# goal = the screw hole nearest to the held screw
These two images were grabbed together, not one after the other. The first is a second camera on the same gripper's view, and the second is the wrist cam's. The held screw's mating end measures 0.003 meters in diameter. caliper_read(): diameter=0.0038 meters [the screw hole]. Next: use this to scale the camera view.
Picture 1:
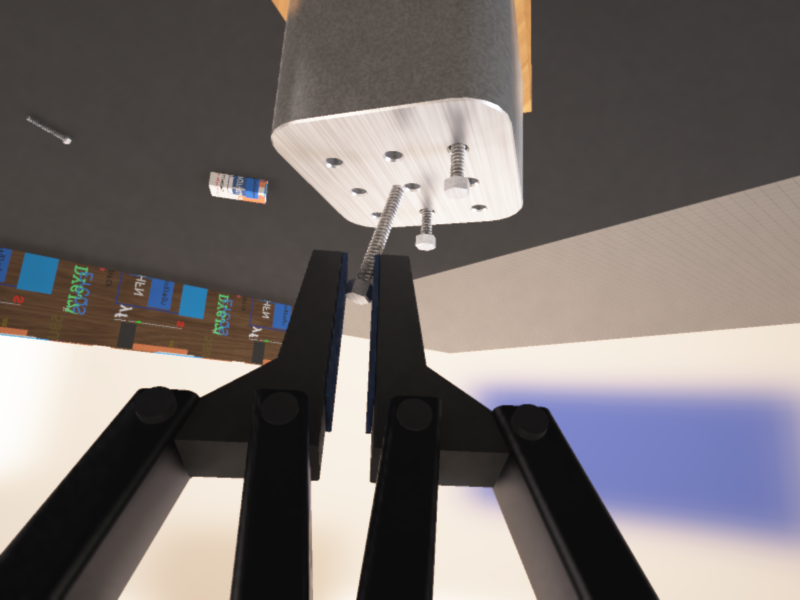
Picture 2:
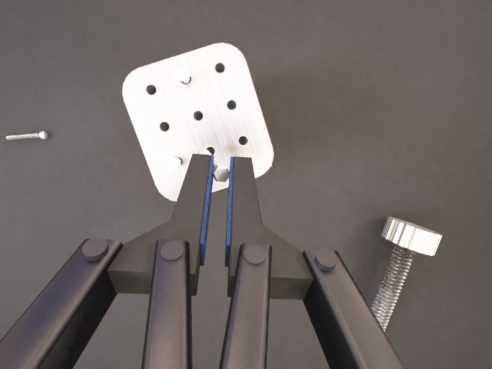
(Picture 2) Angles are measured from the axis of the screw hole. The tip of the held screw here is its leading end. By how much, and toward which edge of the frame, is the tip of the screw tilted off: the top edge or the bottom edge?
12° toward the top edge
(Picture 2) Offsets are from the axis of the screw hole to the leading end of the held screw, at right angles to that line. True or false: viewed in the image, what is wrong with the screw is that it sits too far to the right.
False
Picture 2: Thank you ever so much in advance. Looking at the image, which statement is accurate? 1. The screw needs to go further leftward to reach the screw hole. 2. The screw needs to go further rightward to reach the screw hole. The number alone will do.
2
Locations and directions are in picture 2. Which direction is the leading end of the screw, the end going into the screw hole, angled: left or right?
left
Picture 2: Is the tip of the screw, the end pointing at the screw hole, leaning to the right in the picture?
No
